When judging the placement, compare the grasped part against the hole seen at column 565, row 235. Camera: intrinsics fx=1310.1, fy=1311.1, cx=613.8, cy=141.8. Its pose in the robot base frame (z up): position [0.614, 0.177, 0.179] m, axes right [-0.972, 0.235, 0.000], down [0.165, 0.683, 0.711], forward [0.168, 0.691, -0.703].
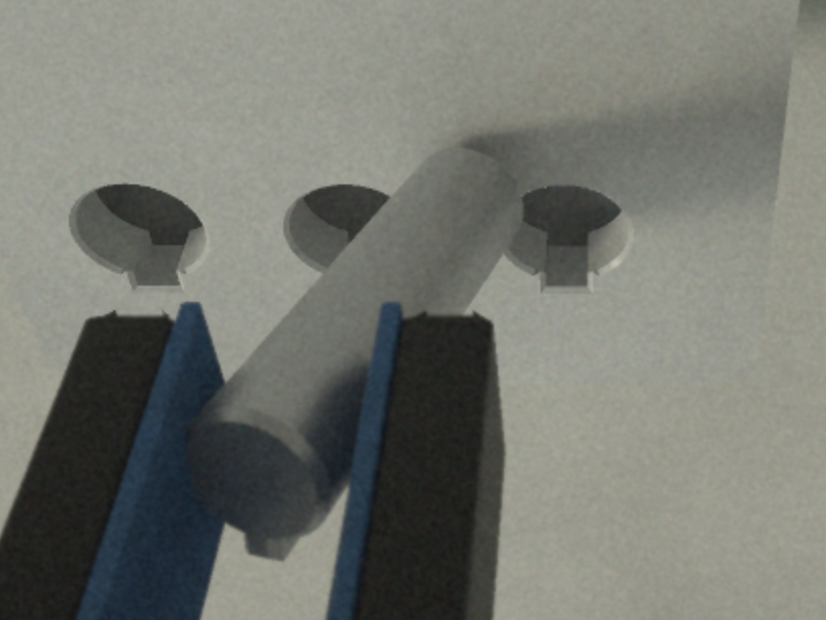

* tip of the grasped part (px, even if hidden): (469, 198)
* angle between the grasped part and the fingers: 21°
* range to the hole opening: 15.3 cm
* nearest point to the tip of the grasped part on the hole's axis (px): (564, 257)
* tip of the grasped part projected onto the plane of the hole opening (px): (472, 176)
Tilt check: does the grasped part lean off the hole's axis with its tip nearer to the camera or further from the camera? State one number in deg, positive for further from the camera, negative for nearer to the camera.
14
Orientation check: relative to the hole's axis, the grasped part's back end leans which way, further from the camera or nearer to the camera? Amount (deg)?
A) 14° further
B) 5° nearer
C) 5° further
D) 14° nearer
D
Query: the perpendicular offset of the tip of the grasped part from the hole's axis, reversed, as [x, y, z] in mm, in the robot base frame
[-7.7, 11.4, 0.7]
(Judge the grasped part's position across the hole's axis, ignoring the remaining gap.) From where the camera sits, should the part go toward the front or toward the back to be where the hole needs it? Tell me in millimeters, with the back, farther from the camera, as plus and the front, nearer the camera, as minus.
+8.2 mm
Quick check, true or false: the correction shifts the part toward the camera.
False
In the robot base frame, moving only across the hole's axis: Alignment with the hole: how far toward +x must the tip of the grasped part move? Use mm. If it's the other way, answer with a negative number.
-7.7
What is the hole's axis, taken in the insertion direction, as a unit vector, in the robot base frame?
[0.02, 0.07, -1.00]
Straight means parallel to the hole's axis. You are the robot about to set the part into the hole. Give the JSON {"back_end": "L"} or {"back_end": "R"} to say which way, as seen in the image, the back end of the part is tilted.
{"back_end": "L"}
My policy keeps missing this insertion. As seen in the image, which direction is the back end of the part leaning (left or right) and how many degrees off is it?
Left, 17 degrees
